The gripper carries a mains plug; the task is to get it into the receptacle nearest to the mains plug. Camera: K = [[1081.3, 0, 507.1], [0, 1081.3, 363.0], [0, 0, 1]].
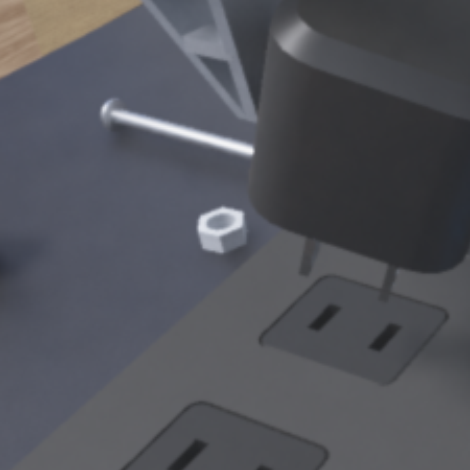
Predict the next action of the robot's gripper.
Tilt the mains plug's top 16.3° to the left and 11.7° further from the camera, pivoting on its leading end. Turn it 18.8° clockwise, as seen from its top. Shift the mains plug 10.6 mm further from the camera. Then slide it straight in.
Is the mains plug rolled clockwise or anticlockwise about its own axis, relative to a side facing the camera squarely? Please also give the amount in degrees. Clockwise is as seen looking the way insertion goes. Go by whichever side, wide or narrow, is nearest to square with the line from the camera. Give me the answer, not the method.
Clockwise, 4.9°
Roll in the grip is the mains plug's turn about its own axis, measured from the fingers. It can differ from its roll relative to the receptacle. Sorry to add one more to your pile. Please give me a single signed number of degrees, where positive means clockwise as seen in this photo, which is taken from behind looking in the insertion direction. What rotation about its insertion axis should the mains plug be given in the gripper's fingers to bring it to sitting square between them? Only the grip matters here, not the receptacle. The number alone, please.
19.1
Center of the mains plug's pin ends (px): [348, 276]
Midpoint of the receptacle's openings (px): [354, 327]
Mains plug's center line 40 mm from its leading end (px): [401, 67]
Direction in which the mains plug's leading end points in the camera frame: [-0.28, 0.62, 0.73]
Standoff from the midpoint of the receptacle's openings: 18.9 mm
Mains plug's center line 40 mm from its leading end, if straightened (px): [306, 34]
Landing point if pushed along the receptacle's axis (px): [363, 366]
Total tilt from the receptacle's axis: 20.0°
